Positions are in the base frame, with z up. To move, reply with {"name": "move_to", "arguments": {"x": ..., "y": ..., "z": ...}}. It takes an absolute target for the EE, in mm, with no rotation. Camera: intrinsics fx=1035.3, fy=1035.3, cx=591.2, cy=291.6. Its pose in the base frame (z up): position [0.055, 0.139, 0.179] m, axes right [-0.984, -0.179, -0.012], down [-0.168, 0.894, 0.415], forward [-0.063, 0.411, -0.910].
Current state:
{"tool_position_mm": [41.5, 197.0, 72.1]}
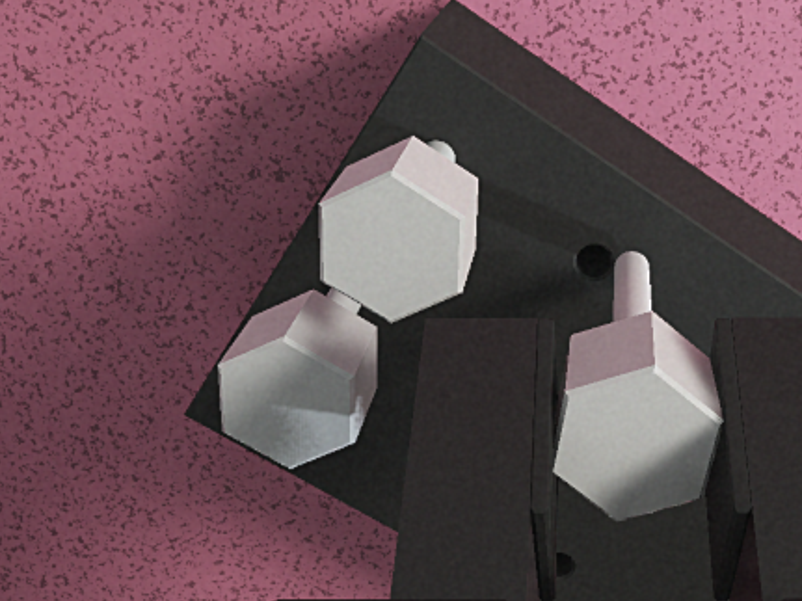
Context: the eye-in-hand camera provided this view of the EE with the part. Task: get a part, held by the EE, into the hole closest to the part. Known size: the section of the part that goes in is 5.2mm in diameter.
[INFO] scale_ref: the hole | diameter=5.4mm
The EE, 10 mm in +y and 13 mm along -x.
{"name": "move_to", "arguments": {"x": 28.5, "y": 207.0, "z": 72.1}}
